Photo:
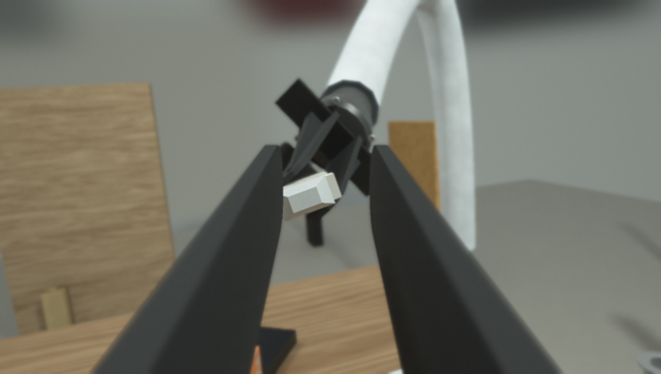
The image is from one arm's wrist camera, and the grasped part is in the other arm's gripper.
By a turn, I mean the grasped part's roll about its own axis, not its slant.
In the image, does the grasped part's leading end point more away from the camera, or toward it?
toward

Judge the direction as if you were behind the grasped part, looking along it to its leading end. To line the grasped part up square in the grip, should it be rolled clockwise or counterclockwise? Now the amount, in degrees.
25 degrees clockwise
